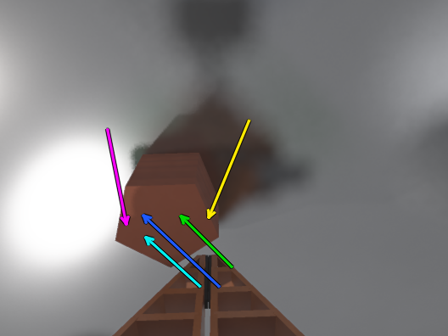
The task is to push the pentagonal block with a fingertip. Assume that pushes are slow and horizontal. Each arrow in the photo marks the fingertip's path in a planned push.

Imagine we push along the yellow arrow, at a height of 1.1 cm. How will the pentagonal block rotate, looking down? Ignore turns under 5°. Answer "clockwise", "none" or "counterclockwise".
clockwise

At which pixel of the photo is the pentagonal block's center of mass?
(170, 204)

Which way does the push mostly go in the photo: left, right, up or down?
down
